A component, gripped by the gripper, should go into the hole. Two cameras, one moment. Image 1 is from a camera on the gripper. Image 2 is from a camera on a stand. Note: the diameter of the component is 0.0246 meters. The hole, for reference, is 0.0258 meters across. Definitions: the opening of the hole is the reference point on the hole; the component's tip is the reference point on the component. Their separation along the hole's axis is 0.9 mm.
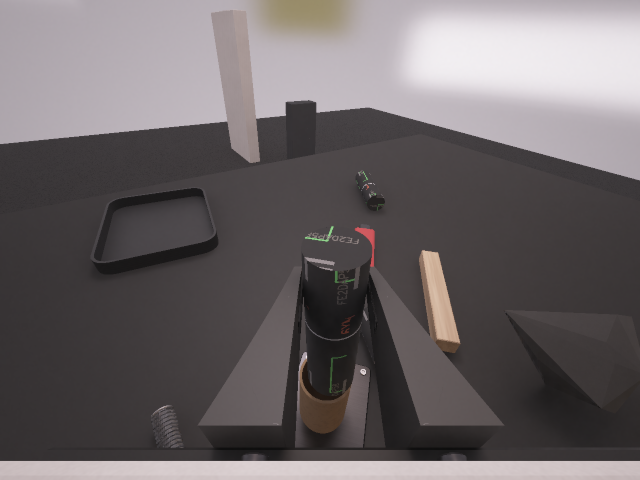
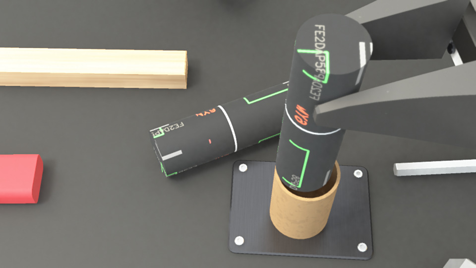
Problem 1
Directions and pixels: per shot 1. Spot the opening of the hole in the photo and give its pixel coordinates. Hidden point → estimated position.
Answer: [325, 374]
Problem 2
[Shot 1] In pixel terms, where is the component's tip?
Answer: [330, 371]
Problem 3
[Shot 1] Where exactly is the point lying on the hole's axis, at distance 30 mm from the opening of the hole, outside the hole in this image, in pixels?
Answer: [329, 342]
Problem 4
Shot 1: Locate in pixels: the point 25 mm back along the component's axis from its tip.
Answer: [331, 345]
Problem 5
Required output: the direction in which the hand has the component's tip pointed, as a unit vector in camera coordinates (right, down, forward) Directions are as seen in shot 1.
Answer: [0.00, 0.80, 0.60]
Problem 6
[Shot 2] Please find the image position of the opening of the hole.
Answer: [307, 171]
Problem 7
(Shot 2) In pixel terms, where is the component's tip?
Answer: [303, 166]
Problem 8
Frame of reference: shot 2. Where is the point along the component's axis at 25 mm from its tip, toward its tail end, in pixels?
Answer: [310, 137]
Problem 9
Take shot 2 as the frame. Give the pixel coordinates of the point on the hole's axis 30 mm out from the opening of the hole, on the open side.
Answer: [315, 134]
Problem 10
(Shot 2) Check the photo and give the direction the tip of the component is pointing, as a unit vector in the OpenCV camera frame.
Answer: [-0.03, 0.50, 0.86]
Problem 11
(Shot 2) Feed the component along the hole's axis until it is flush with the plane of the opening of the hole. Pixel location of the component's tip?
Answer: [303, 167]
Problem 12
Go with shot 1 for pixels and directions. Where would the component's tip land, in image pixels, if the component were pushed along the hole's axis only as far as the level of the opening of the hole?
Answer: [330, 372]
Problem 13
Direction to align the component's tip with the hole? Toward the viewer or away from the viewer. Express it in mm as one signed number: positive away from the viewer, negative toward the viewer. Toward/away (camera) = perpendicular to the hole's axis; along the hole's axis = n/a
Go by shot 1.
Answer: -1.6
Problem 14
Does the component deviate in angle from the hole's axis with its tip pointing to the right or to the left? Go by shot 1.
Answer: Right
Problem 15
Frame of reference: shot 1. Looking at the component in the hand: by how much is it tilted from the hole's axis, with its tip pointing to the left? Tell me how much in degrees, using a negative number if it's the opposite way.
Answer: -2
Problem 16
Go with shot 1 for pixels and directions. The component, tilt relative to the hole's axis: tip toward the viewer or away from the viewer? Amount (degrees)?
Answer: 0°
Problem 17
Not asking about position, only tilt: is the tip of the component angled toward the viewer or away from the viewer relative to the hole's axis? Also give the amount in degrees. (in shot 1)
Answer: 0°
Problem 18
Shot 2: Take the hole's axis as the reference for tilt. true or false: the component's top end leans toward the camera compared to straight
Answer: true
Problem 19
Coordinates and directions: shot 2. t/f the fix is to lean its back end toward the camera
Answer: false
